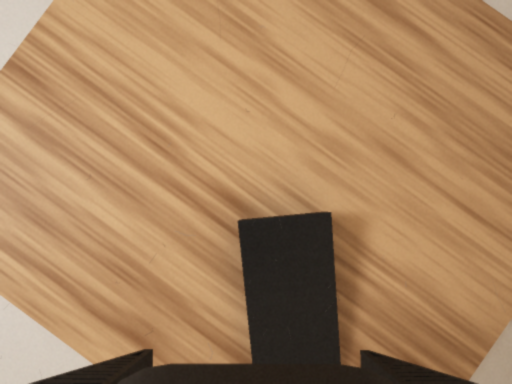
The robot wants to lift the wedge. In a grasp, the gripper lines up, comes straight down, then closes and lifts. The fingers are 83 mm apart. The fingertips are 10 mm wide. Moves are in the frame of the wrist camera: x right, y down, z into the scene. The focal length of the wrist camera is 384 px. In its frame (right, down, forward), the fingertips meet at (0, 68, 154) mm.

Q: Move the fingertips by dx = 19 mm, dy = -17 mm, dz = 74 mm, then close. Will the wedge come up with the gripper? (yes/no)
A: no

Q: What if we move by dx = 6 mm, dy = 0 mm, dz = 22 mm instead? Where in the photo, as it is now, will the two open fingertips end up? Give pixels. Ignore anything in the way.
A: (179, 340) and (360, 341)

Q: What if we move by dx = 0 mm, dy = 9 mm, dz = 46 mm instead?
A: (176, 339) and (336, 340)

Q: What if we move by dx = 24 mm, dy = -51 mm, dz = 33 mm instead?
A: (220, 227) and (391, 228)

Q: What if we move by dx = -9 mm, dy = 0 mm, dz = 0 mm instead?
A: (130, 361) and (337, 362)
